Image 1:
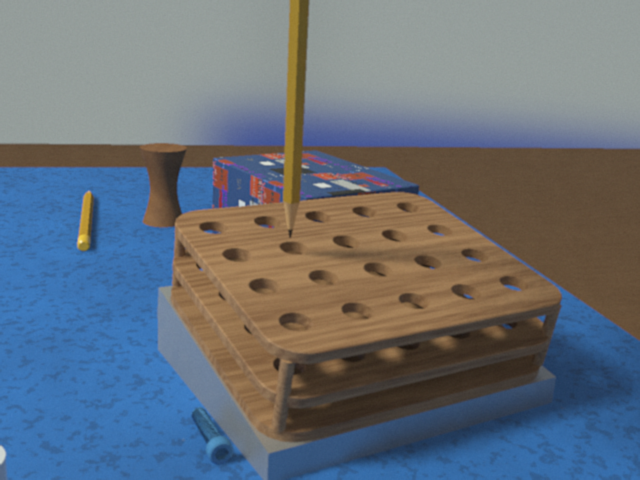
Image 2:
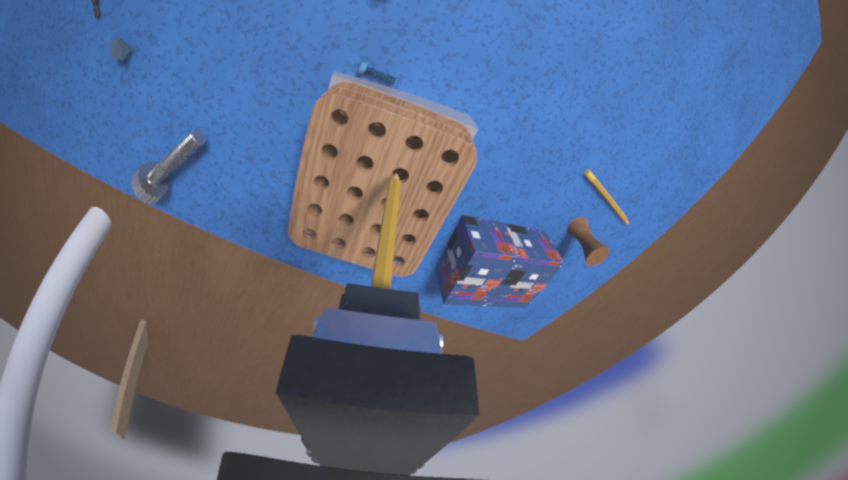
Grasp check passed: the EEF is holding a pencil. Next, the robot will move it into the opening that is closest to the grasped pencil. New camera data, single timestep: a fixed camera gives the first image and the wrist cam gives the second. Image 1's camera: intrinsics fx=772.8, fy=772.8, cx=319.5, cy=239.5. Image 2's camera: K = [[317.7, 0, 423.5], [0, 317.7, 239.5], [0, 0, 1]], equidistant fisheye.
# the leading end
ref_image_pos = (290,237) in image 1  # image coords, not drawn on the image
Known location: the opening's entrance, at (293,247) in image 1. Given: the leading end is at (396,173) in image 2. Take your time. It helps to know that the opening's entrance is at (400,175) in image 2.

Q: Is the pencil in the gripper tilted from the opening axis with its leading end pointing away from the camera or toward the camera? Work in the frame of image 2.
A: away
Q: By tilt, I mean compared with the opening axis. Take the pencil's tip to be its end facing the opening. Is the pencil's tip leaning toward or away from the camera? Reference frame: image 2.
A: It's leaning away from the camera.
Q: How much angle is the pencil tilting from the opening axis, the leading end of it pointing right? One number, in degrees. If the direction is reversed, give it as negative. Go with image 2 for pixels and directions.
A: 0
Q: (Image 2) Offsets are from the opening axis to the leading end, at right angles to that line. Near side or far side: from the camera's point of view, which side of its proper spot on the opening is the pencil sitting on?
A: Near side
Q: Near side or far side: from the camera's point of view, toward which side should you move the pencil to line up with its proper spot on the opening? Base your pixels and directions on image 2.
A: Far side
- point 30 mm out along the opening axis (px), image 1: (302,182)
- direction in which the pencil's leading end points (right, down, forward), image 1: [-0.05, 0.87, 0.49]
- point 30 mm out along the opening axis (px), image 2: (397,199)
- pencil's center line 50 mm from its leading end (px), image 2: (390,209)
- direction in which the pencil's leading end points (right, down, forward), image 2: [-0.02, -0.56, 0.83]
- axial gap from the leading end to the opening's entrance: 7 mm
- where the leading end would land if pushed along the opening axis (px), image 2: (397,168)
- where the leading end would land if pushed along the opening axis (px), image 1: (288,253)
